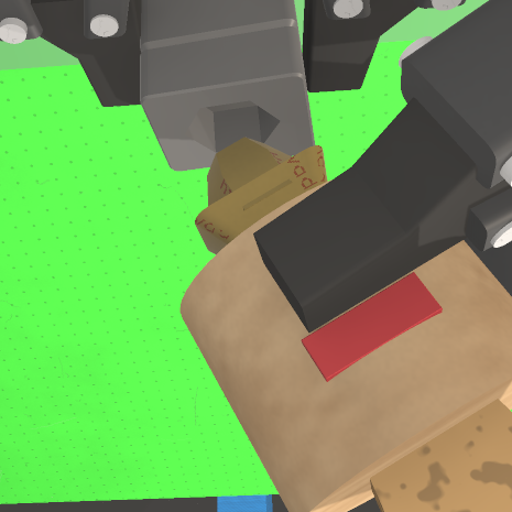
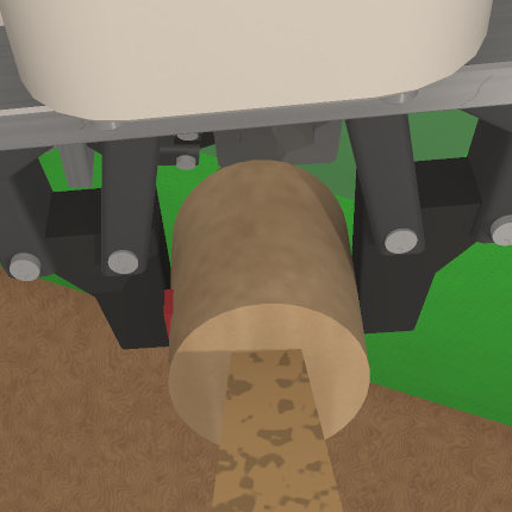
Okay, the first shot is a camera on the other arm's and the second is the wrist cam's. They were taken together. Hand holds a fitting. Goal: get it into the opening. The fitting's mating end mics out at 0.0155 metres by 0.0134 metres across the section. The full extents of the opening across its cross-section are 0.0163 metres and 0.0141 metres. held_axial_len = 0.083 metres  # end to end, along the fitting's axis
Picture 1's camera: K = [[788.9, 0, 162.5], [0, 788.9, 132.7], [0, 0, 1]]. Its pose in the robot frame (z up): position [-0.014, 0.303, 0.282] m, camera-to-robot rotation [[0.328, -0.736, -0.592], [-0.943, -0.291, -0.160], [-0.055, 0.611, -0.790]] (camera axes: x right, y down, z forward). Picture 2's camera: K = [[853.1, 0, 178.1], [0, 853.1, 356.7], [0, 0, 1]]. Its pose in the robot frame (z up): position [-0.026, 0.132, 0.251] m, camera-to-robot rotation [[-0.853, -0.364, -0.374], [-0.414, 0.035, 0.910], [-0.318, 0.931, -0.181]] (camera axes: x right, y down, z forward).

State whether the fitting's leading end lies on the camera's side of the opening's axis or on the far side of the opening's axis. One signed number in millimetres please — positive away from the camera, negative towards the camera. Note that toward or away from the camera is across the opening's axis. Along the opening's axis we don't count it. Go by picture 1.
-4.5
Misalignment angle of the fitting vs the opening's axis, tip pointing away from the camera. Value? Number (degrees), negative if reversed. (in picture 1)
+2
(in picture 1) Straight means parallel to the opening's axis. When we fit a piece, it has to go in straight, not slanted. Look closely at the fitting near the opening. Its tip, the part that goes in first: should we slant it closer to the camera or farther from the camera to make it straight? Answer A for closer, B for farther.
A
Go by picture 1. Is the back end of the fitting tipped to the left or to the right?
right
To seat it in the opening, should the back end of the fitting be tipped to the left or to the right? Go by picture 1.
left
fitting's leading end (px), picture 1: (234, 159)
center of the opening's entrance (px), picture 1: (232, 127)
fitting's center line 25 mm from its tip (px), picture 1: (323, 288)
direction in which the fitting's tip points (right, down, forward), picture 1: [-0.44, -0.70, 0.56]
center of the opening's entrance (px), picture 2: (277, 137)
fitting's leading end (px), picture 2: (255, 180)
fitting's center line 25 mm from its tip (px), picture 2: (261, 275)
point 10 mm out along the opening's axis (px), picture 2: (279, 185)
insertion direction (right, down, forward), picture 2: [-0.01, -0.98, 0.22]
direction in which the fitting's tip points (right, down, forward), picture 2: [0.01, -0.78, 0.62]
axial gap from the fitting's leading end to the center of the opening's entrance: 8.9 mm
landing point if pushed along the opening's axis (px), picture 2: (253, 137)
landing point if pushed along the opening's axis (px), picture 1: (231, 112)
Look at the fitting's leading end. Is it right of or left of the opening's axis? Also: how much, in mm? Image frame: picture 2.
4.5 mm left
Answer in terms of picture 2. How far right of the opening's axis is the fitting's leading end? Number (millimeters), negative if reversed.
-4.5
